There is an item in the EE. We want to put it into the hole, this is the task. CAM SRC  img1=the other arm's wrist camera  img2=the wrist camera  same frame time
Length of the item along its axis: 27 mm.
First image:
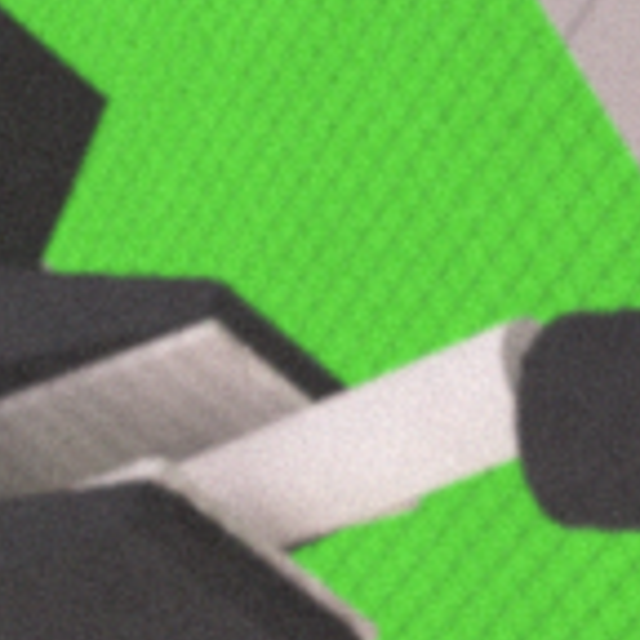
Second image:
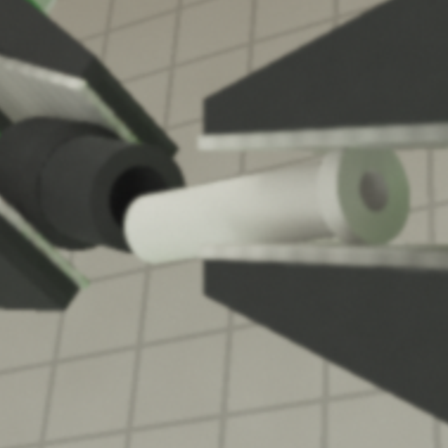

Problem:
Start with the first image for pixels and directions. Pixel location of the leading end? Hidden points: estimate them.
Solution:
x=541, y=377
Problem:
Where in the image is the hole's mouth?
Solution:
x=577, y=420
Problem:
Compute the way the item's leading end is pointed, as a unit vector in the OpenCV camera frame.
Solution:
[0.68, -0.31, -0.66]
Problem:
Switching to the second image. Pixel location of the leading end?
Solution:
x=151, y=229
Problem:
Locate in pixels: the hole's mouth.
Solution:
x=139, y=199
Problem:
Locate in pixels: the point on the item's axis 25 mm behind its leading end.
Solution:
x=353, y=194
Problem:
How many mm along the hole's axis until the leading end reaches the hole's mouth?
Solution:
3.0 mm
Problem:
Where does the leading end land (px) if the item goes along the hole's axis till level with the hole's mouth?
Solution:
x=136, y=225
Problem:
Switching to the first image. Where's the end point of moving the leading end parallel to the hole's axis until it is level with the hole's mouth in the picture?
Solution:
x=592, y=376
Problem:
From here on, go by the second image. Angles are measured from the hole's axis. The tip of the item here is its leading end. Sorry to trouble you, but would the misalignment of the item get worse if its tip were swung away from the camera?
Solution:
No
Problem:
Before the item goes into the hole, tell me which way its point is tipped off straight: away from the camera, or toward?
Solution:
Toward
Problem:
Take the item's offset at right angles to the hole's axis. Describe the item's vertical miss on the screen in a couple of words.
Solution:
Too far down
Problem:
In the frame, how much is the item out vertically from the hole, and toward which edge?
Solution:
2.6 mm, toward the bottom edge
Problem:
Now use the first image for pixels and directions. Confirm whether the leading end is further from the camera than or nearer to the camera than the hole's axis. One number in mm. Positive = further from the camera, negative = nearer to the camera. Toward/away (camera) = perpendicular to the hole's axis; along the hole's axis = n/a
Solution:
+1.4
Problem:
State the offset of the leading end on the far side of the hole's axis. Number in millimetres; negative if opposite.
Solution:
+1.4
